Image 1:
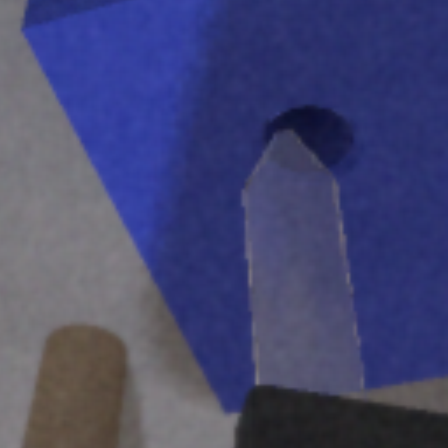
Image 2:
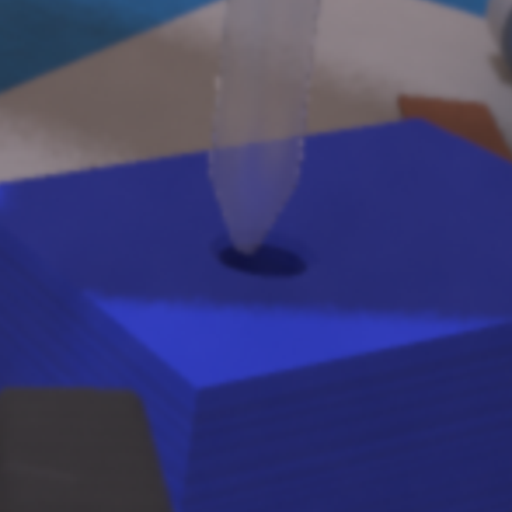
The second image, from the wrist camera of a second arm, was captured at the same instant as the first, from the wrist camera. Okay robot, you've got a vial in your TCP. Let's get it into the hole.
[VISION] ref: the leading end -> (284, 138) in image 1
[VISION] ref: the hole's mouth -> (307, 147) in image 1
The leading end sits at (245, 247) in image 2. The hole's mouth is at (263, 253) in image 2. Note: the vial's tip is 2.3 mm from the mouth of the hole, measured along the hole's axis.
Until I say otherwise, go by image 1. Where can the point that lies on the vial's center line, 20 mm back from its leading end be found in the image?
(297, 263)
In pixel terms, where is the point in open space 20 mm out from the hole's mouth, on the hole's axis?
(316, 272)
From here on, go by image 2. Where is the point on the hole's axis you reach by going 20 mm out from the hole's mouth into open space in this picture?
(286, 102)
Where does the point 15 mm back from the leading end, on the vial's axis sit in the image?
(258, 132)
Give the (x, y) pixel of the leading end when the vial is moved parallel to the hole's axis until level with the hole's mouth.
(243, 264)
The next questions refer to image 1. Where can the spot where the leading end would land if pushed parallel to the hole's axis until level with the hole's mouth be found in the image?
(284, 125)
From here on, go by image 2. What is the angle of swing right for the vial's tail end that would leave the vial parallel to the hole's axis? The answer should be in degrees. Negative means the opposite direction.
2
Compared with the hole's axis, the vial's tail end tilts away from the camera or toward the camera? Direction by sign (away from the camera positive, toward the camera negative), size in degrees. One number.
1
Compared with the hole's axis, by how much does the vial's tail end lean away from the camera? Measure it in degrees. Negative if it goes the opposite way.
1
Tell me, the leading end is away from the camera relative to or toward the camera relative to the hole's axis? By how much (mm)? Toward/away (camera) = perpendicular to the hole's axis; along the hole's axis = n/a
Toward, 4.1 mm
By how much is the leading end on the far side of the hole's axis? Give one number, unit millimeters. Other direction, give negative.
-4.1
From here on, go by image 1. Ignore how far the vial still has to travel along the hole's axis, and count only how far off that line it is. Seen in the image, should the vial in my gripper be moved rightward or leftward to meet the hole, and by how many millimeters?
Rightward, 2.6 mm
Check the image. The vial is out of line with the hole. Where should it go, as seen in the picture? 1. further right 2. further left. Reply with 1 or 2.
1
